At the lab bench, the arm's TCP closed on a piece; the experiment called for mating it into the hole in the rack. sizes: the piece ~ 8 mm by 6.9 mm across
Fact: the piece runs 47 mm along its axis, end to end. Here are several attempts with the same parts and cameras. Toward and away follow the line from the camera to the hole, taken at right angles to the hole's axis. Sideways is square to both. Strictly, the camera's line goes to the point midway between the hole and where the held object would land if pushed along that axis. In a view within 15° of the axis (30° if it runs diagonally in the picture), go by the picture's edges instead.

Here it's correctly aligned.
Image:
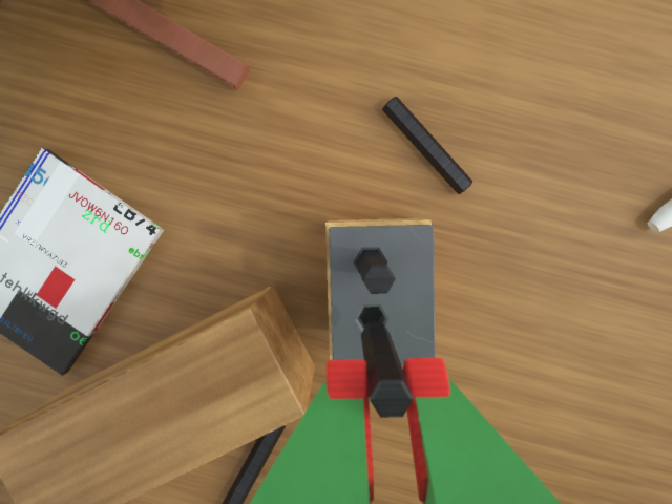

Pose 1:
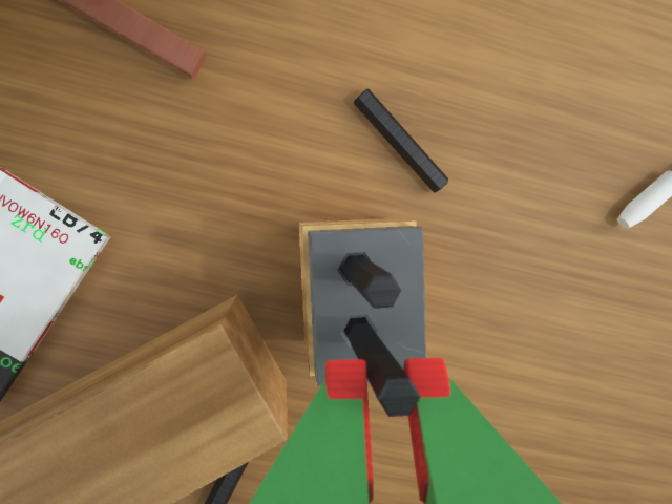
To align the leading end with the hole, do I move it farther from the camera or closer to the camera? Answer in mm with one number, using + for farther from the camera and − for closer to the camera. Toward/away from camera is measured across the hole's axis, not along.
0

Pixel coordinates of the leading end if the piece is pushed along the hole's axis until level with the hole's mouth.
(358, 331)

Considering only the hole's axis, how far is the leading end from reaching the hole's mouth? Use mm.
5 mm

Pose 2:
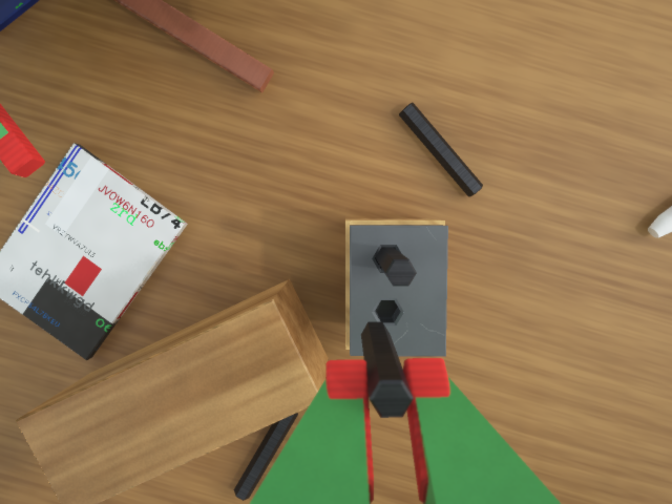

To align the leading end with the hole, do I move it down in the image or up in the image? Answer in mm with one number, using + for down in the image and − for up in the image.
0

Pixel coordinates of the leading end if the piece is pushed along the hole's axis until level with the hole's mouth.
(370, 312)

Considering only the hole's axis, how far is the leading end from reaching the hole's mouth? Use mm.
Can't tell exactly from nearly end-on: about 15 to 32 mm. A look from the side would help.

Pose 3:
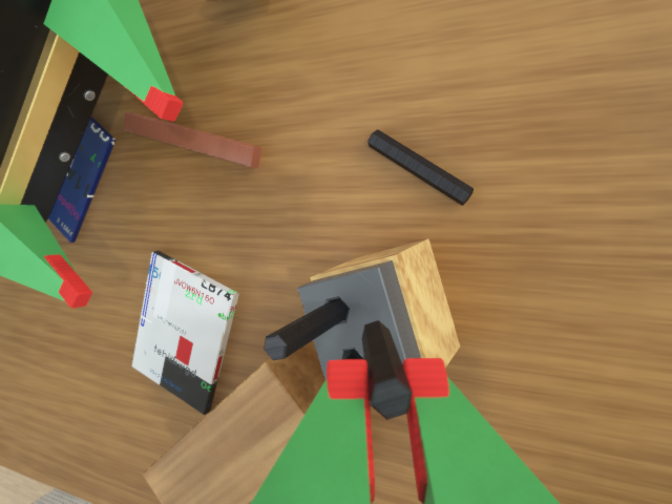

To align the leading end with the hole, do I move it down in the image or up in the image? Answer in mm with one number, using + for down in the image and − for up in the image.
+20

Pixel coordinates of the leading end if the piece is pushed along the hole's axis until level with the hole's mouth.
(401, 312)

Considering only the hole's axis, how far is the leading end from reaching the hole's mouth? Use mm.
22 mm

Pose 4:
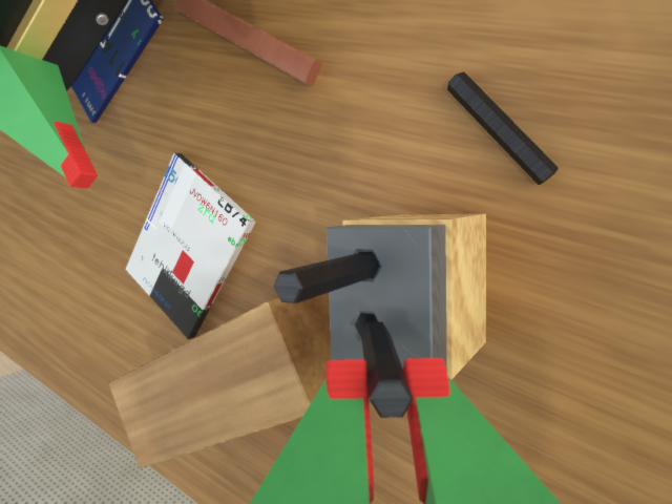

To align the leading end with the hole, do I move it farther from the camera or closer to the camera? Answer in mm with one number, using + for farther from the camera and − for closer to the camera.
+4

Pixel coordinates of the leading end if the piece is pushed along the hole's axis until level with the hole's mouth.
(382, 329)

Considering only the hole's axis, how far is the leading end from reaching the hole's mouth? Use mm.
4 mm

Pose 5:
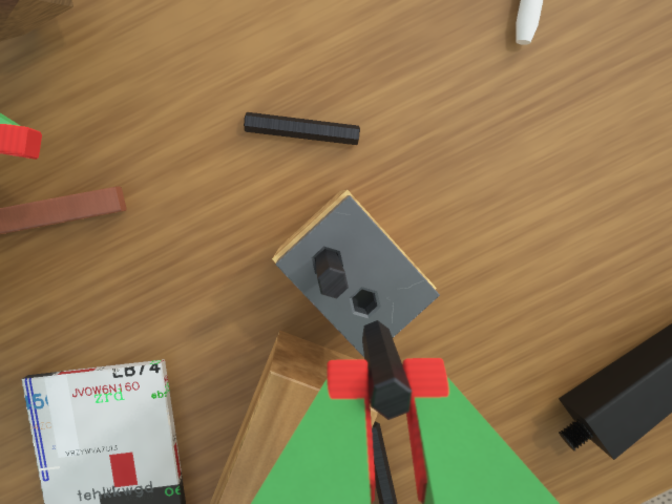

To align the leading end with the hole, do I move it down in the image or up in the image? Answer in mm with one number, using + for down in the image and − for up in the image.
-3

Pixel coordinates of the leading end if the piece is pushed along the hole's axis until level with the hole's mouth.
(365, 313)

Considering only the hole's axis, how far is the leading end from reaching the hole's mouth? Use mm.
Can't tell exactly from nearly end-on: about 11 to 28 mm. A look from the side would help.

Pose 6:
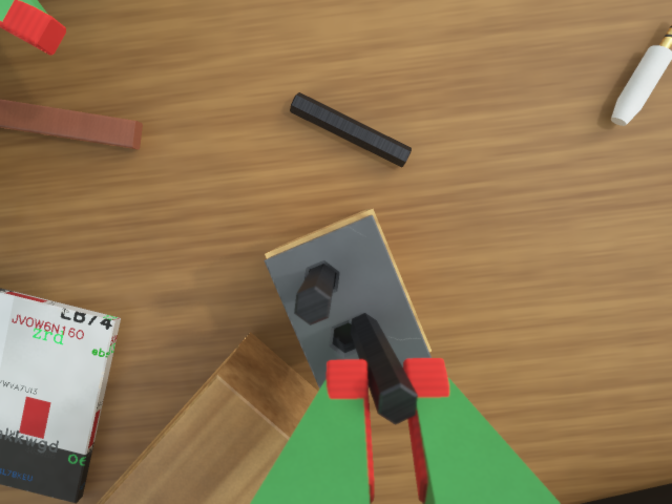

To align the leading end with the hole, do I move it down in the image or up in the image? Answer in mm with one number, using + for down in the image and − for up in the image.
+4

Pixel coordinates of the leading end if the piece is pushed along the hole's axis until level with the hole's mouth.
(363, 325)

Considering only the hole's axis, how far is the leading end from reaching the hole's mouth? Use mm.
1 mm

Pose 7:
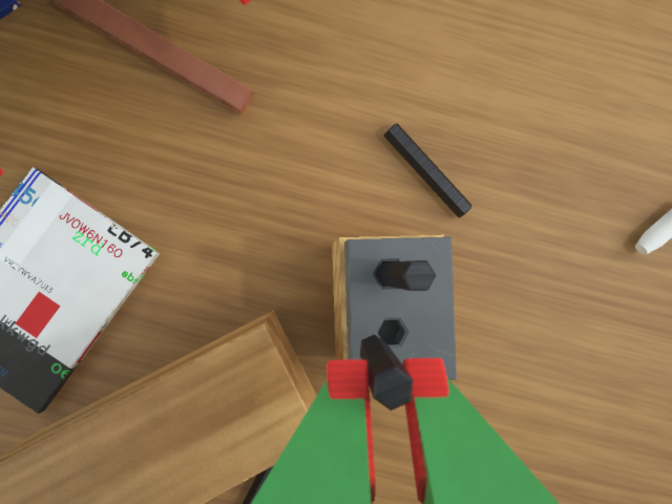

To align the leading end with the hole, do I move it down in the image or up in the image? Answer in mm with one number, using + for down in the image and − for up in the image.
-2

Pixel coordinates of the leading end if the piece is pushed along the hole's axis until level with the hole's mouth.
(366, 341)

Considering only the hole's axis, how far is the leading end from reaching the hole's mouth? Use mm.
Can't tell exactly from nearly end-on: about 1 to 17 mm. A look from the side would help.
